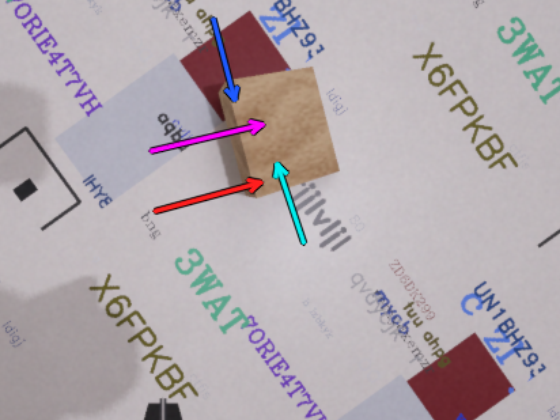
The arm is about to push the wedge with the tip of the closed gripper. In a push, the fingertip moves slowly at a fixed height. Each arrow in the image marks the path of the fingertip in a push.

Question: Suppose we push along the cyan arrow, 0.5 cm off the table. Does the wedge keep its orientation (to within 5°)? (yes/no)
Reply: yes
